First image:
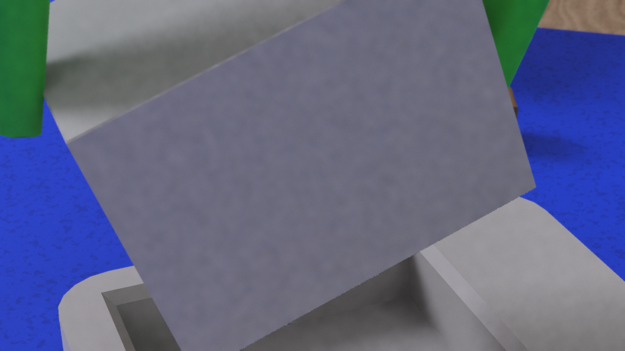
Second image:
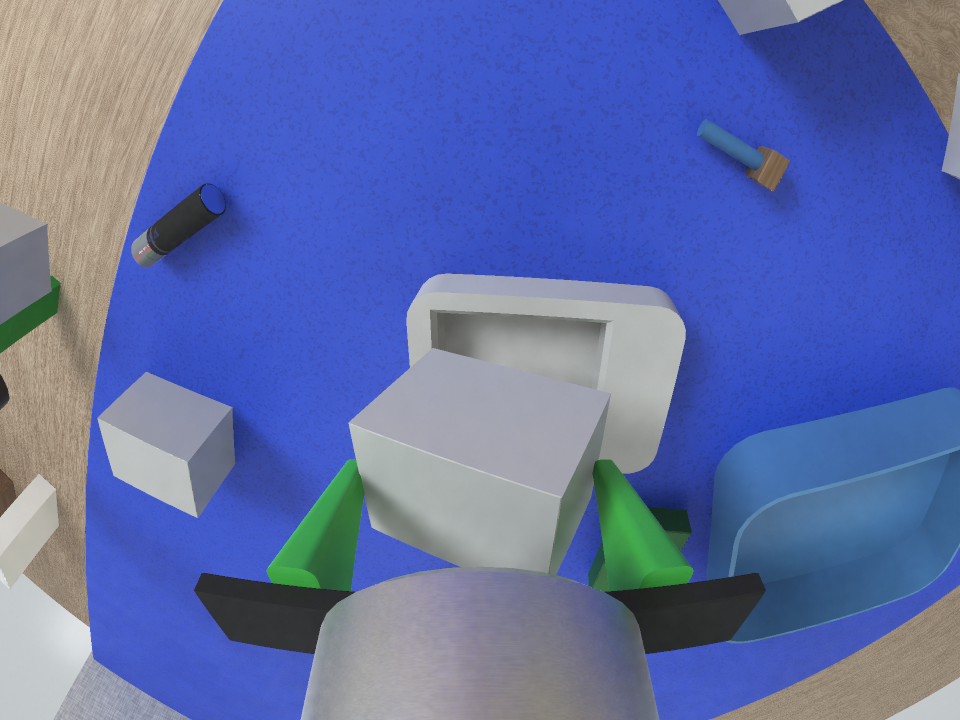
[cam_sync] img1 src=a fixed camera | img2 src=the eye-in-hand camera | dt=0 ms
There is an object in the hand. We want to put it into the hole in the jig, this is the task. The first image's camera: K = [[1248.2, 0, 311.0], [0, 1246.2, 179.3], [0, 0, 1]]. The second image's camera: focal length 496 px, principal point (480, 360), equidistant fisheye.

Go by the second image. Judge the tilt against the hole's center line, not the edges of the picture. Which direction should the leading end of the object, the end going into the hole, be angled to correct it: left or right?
left

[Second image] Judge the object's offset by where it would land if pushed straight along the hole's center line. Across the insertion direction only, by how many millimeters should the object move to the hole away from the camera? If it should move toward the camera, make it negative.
-3.7 mm

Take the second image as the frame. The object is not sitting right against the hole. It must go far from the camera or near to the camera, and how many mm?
Near to the camera, by 3.7 mm.

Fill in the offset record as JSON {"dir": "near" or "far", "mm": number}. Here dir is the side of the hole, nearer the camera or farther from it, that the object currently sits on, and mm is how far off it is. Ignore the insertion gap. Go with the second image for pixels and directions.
{"dir": "far", "mm": 3.7}

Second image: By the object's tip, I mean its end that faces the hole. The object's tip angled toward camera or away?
toward
